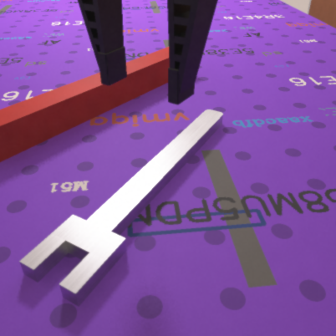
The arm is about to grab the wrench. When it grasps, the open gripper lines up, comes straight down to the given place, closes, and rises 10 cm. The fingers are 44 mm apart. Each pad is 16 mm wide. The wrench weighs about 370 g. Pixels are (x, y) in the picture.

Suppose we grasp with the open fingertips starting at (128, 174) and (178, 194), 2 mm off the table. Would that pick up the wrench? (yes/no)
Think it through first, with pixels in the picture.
Way in: clear.
The fingers overlap it by 8 mm from their tips.
Width at the pads: 18 mm
Once gripped, the pads press on it head-on.
Weight: about 370 g
Center of mass: (149, 182), 3 mm horizontally from the middle of where it's gripped
The pads can hold that.
Answer: yes
